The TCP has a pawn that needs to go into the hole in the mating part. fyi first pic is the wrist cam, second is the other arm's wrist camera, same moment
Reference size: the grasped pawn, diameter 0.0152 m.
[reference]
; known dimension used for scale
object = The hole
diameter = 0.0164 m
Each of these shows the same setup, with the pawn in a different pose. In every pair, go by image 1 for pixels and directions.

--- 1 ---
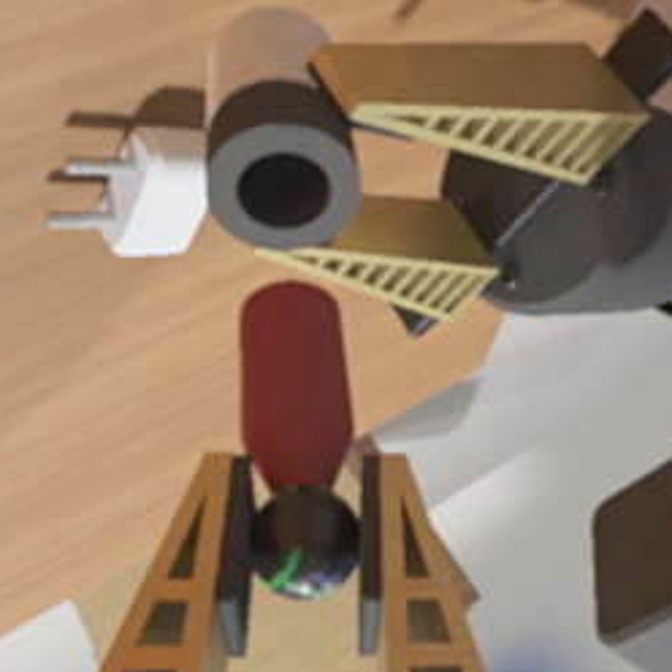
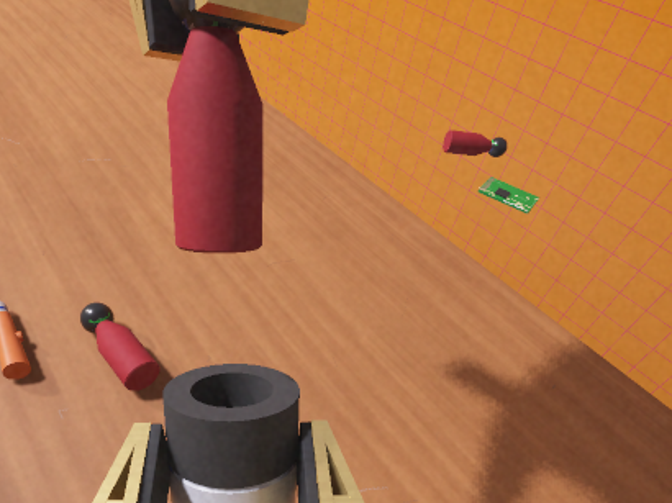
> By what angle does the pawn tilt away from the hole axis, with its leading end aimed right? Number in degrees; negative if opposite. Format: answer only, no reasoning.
0
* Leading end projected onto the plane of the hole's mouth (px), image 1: [282, 200]
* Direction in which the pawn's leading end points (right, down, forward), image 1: [-0.14, -0.73, 0.67]

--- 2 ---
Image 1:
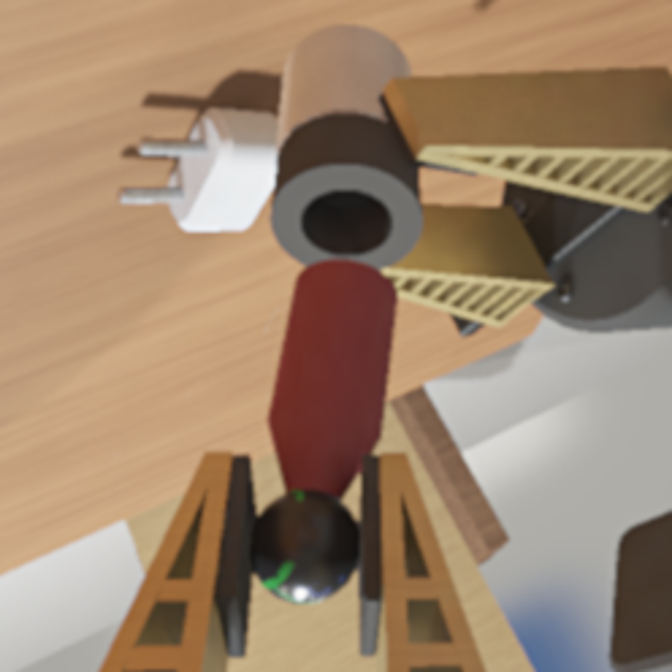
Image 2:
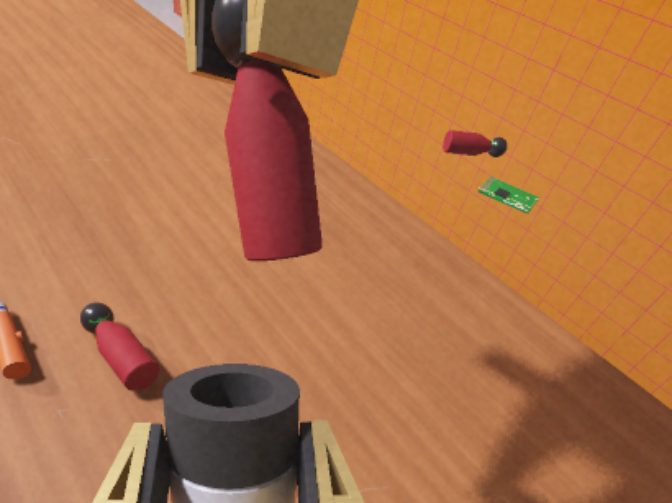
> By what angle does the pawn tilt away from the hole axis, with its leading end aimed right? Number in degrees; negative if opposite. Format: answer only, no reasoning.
7
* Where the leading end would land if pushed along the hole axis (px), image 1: [348, 172]
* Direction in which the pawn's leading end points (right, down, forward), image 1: [0.09, -0.85, 0.52]
